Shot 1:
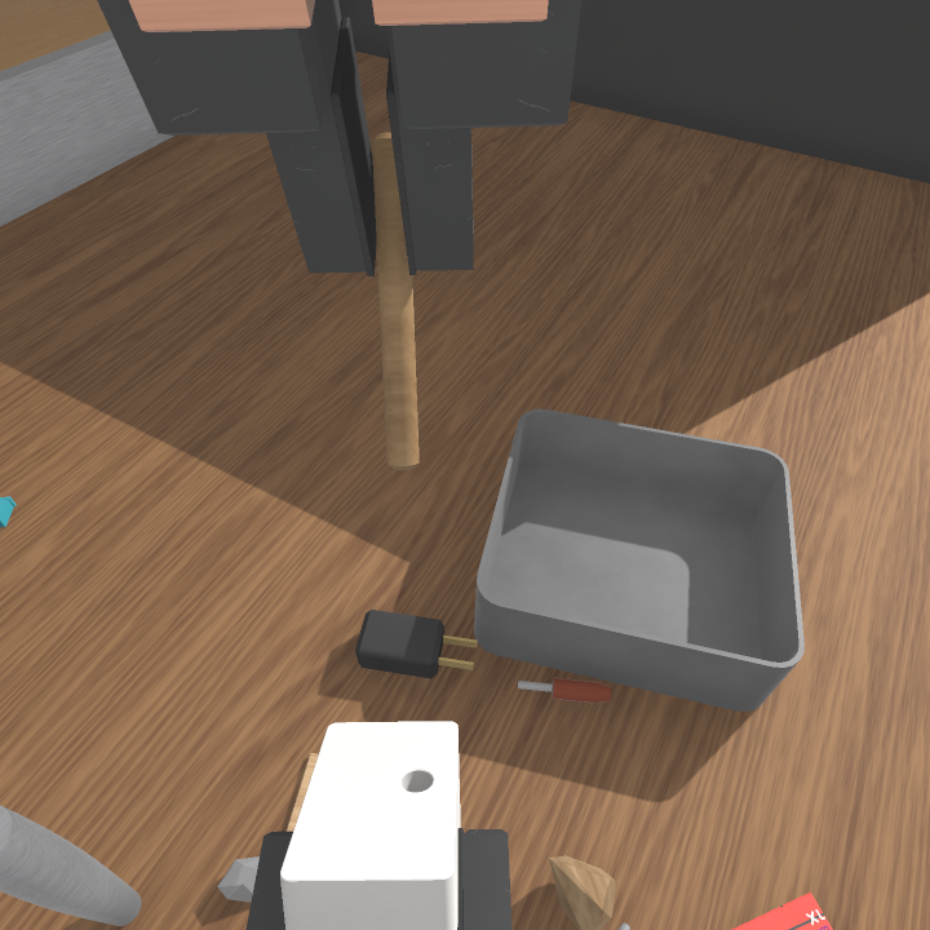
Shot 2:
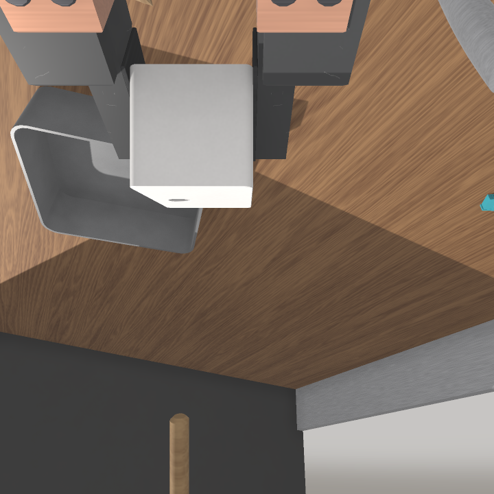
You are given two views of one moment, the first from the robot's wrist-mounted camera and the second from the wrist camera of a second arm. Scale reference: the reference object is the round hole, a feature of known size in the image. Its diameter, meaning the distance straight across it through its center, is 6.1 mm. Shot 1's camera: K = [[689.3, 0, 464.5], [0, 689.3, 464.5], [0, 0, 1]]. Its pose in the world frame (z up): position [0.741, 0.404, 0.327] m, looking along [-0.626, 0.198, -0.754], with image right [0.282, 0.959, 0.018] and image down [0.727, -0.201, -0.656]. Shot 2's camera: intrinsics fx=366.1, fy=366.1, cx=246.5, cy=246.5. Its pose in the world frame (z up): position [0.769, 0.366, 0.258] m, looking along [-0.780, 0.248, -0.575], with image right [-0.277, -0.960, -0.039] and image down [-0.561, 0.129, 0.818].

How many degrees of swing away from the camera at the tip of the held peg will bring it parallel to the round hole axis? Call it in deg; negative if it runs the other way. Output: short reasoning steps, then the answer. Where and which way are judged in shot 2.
If it were straight, the held peg would be seen about 114° from end-on
It's seen about 114° from end-on
Its rear end leans 114 - 114 = 0°
Answer: 0

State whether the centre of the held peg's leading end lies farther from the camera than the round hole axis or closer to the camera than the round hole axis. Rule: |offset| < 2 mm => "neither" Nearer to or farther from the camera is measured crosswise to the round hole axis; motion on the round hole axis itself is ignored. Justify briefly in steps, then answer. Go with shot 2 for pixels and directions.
Shot 2: tip at (179, 416), round hole at (179, 200)
Shot 1: tip at (403, 467), round hole at (416, 780)
Let g be the gap along the axis, d the offset away from shot 2's camera, and s the offset to the right in shot 2
s ≈ 0.0 mm
In shot 2 it looks 61.6 mm out along the axis: 0.99 g + 0.13 d = 61.6
In shot 1 it looks 48.6 mm out along the axis: 0.78 g + 0.6 d + 0.18 s = 48.6
Solving: g = 62.2 mm, d = 0.1 mm
Answer: neither

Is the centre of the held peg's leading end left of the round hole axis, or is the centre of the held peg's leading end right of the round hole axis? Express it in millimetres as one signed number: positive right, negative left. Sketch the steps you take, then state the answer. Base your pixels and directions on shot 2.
Tip at (179, 416), round hole at (179, 200)
Gap along the axis ≈ 62.1 mm
Pushed straight in, it lands at (179, 200)
Its miss has a component of 0.1 px right
Scale that way ≈ 3.52 px/mm
Offset = 0.1 / 3.52 = 0.0 mm
Answer: 0.0

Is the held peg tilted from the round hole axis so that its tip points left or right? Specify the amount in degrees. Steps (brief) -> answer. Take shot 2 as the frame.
Tip at (179, 416)
20 mm back along its center line: (179, 485)
If it were straight, that would be at (179, 485)
The difference has a component of 0.0 px right
At about 3.56 px/mm, that's 0.0 / 3.56 = 0.0 mm
Its rear end leans asin(0.0 / 20) = 0° that way
Answer: 0°
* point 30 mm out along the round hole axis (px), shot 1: (410, 639)
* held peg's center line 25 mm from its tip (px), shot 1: (397, 318)
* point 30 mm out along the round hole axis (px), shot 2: (179, 304)
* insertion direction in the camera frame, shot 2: [0.00, -1.00, 0.01]
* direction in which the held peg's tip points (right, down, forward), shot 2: [0.00, -1.00, 0.00]
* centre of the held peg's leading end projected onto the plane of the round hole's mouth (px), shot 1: (417, 779)
